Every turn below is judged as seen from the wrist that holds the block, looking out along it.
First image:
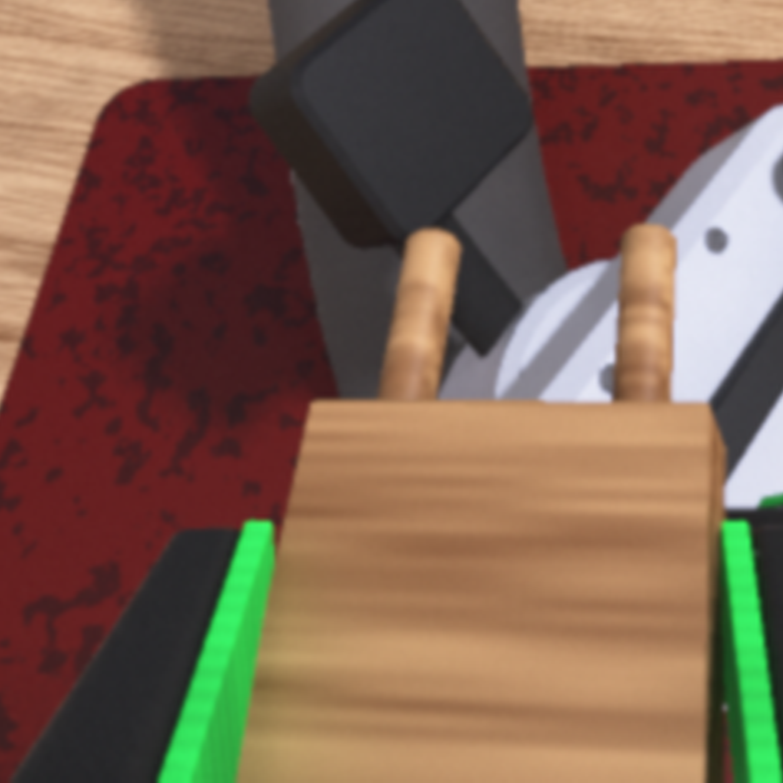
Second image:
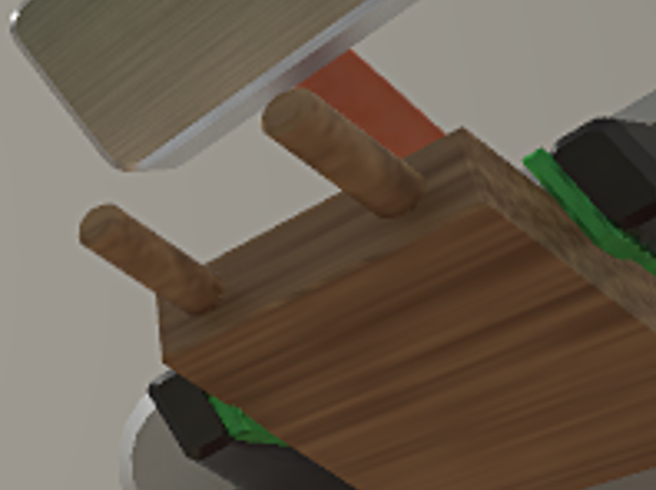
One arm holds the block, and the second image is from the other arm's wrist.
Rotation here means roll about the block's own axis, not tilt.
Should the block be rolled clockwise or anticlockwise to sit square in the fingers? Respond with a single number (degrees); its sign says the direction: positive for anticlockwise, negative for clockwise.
-11
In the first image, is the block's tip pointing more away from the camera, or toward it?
away
